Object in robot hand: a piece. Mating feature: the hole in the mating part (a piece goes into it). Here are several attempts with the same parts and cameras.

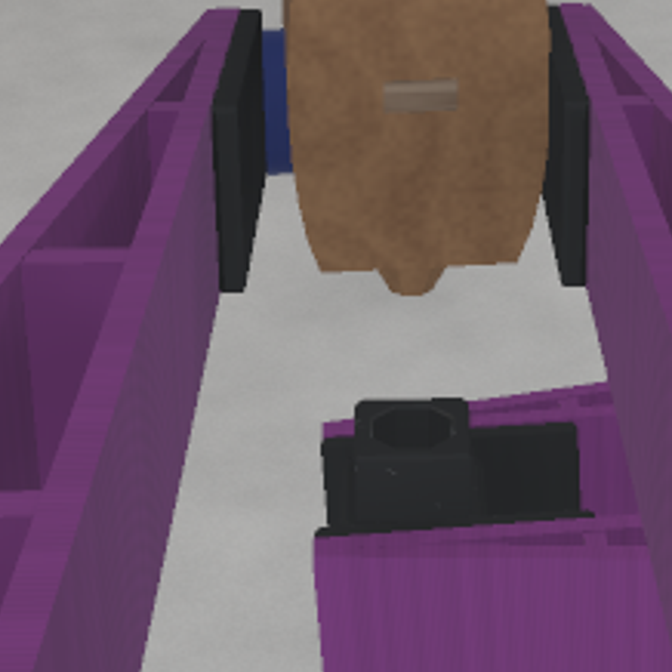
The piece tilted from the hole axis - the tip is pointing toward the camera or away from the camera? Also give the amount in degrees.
toward, 0.5°
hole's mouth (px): (412, 425)
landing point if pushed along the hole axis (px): (412, 439)
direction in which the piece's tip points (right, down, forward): [0.00, 0.96, 0.29]

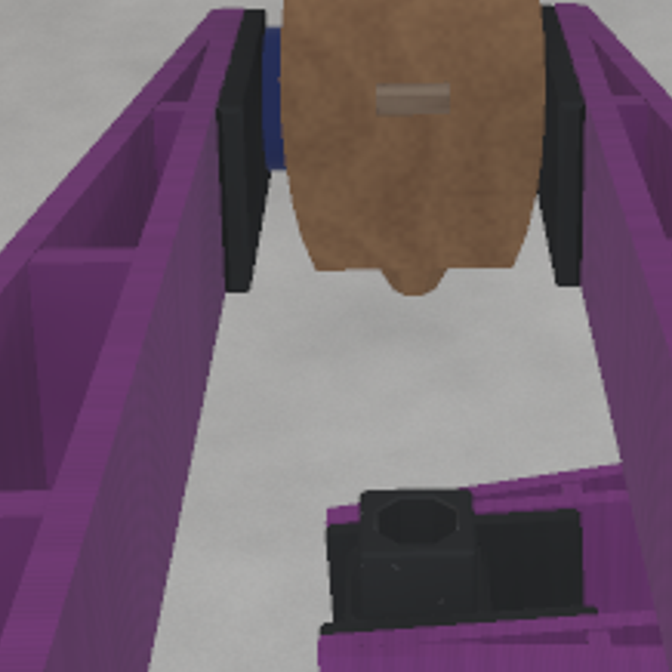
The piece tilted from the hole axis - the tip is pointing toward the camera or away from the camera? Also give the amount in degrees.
0.0°
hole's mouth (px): (416, 519)
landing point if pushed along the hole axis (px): (416, 519)
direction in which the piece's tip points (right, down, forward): [0.00, 0.95, 0.31]

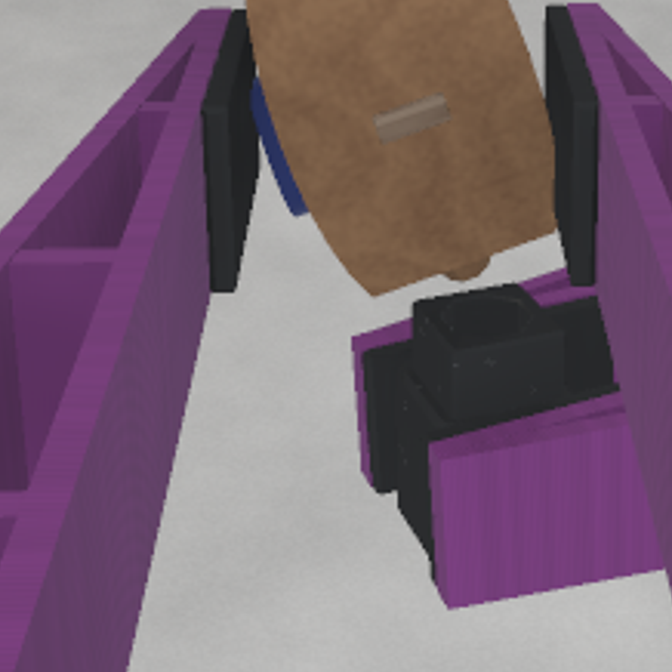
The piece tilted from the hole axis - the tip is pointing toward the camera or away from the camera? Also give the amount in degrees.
away, 7.8°
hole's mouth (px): (486, 314)
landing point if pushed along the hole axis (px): (467, 296)
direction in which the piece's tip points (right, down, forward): [0.30, 0.86, 0.42]

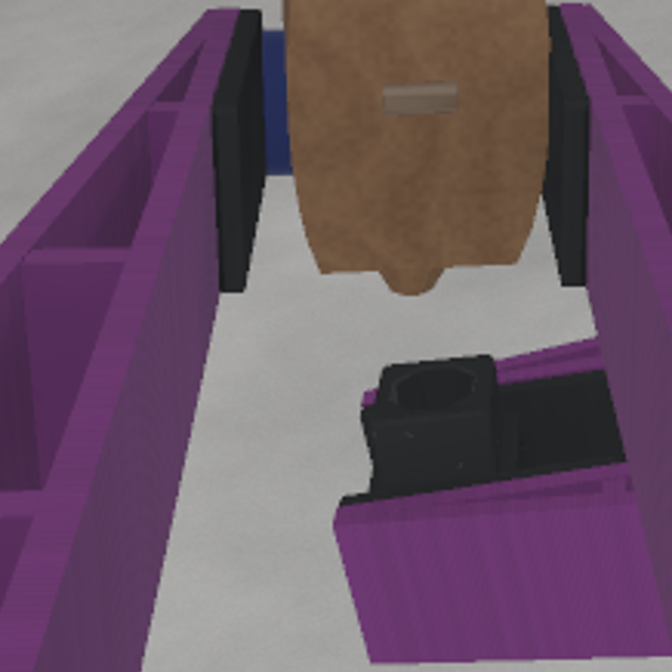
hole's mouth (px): (432, 386)
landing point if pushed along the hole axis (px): (431, 394)
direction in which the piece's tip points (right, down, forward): [0.00, 0.95, 0.31]
